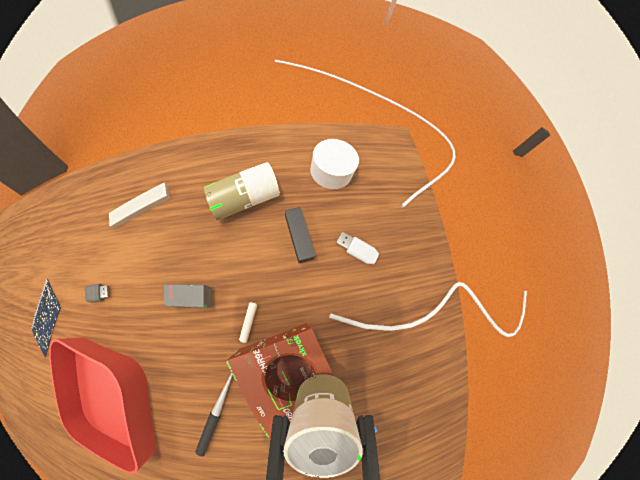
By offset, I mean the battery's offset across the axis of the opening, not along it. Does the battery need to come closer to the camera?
Yes.
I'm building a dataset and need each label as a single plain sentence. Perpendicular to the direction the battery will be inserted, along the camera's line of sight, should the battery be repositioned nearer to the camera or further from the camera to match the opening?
It should be repositioned nearer to the camera.
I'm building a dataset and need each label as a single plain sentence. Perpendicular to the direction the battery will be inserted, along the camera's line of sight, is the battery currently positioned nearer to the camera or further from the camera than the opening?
It is positioned further from the camera.
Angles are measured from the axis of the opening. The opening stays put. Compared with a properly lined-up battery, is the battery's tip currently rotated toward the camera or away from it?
The tip is rotated 3° toward the camera.
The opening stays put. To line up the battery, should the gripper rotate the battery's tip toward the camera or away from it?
Rotate the tip 3° away from the camera.
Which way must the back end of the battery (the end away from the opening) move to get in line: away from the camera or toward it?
Toward it
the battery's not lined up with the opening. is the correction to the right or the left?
to the left
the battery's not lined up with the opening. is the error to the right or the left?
to the right
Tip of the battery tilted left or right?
Right
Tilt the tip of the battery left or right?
Left
